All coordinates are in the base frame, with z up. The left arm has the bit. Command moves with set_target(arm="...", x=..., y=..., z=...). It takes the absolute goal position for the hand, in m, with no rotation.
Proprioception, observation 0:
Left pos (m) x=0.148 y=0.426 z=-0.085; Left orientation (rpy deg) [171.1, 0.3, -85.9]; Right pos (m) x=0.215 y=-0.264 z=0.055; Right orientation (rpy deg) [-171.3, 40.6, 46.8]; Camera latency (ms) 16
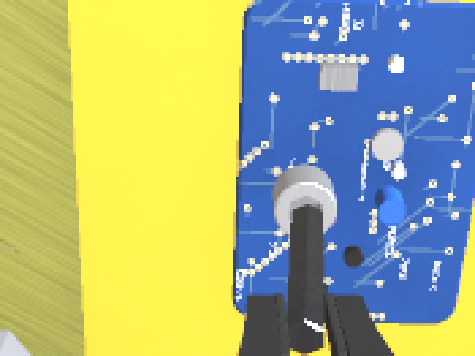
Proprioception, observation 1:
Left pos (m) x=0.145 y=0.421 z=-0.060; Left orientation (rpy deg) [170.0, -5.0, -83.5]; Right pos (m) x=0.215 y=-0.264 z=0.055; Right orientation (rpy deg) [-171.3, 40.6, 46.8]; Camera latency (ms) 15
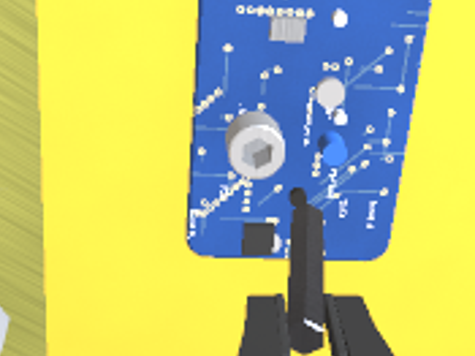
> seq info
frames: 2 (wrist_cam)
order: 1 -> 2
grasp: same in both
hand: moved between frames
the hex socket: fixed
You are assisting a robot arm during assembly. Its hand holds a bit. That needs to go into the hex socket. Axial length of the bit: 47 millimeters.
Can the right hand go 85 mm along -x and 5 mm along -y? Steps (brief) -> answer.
Now at x=0.215 y=-0.264 z=0.055
Move by x=-0.085 y=-0.005 z=0.000
x: 0.215 - 0.085 = 0.130
y: -0.264 - 0.005 = -0.269
z: 0.055 + 0.000 = 0.055
Final answer: set_target(arm="right", x=0.130, y=-0.269, z=0.055)

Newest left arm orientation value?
[170.0, -5.0, -83.5]
